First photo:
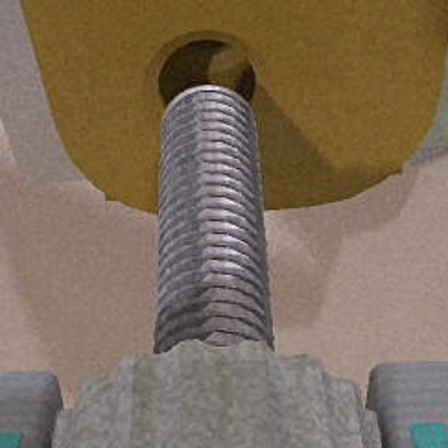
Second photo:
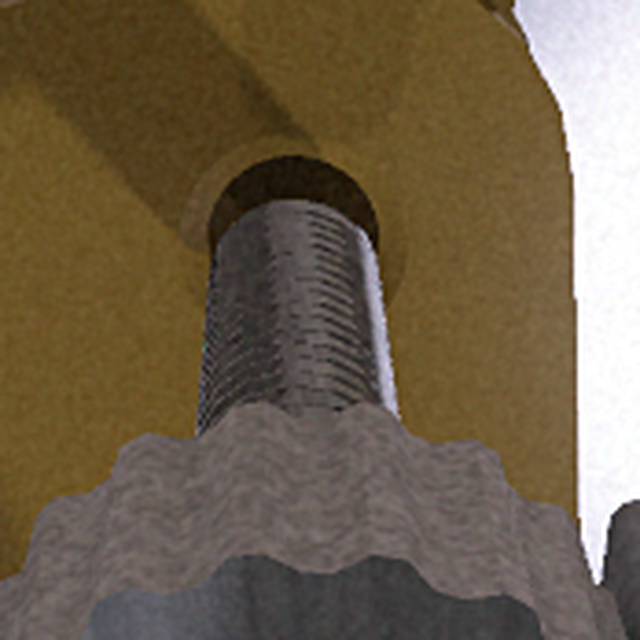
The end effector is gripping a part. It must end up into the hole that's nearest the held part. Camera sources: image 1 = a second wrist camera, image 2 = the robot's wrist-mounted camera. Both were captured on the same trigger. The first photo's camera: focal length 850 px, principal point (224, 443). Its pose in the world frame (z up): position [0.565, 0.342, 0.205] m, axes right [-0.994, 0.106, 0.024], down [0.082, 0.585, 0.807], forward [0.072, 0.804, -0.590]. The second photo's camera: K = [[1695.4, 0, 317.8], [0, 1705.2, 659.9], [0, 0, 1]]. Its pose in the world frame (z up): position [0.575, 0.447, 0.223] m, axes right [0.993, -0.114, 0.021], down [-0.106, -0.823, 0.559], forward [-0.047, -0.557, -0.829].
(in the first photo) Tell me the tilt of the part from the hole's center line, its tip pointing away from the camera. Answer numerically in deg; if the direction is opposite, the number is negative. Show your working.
If it were straight, the part would be seen about 33° from end-on
It's seen about 33° from end-on
Its rear end leans 33 - 33 = 0°
So: 0
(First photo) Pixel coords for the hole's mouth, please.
(207, 93)
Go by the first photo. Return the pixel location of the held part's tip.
(208, 126)
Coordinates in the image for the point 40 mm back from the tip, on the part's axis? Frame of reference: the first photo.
(214, 372)
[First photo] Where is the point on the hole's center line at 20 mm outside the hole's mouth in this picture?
(209, 193)
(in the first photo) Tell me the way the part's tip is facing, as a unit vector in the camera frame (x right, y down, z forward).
[-0.02, -0.81, 0.59]
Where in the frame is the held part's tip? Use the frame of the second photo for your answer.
(293, 279)
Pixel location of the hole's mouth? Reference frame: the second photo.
(293, 249)
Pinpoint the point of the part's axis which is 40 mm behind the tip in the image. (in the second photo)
(300, 585)
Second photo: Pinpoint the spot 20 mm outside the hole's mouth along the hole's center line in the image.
(296, 364)
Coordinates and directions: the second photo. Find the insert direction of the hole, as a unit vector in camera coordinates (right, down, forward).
[-0.02, -0.56, 0.83]
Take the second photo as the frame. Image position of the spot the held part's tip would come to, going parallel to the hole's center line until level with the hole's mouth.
(292, 245)
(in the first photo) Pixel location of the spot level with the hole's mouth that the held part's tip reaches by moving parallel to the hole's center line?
(207, 95)
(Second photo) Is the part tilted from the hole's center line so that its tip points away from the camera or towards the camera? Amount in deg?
0°
